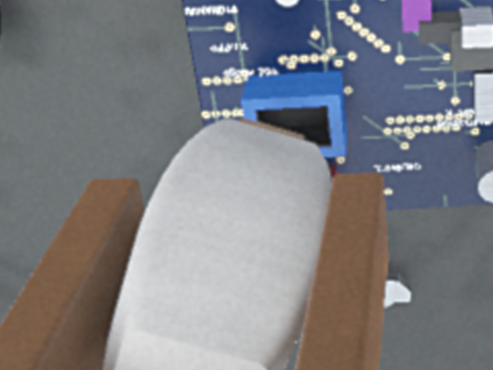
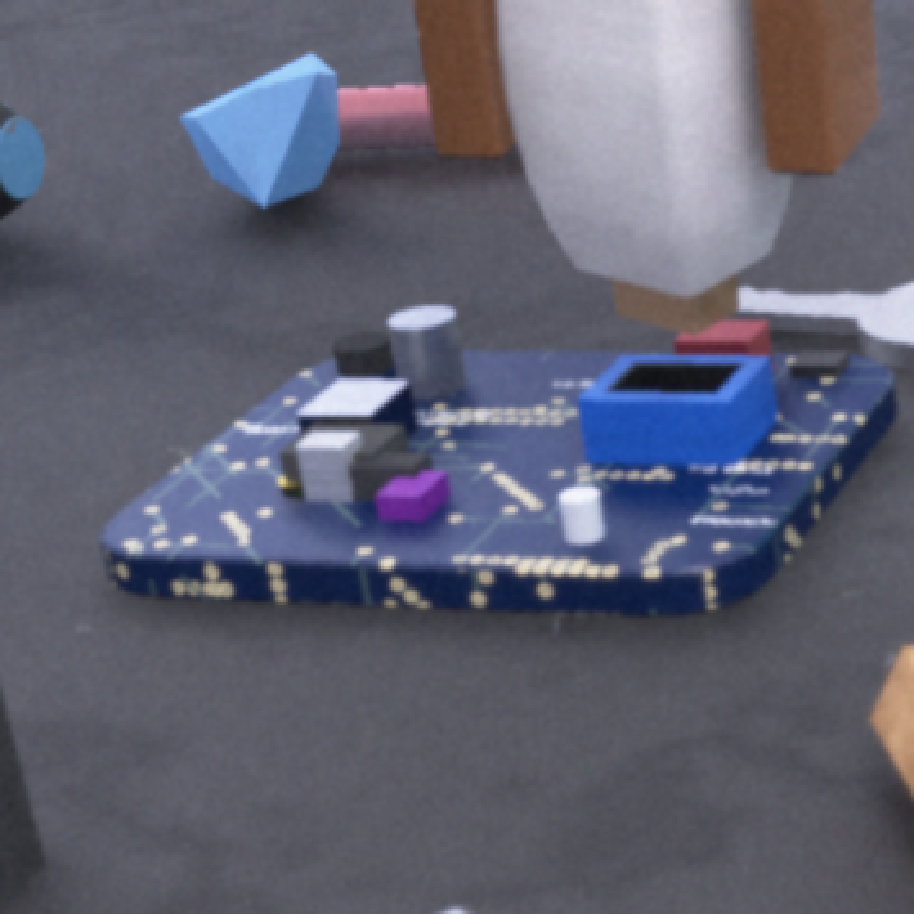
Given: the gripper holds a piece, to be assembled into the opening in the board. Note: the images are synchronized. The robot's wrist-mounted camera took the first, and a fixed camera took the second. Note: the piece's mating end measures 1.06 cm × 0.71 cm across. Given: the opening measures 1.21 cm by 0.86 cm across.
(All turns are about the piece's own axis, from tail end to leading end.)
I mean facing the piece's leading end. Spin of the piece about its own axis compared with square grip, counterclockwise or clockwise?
Counterclockwise
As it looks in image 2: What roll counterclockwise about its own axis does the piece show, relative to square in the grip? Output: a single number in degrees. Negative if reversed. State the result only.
-21
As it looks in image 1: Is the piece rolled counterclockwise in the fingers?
No
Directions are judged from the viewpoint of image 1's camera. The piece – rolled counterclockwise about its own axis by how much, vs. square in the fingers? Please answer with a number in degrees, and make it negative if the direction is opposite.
-21
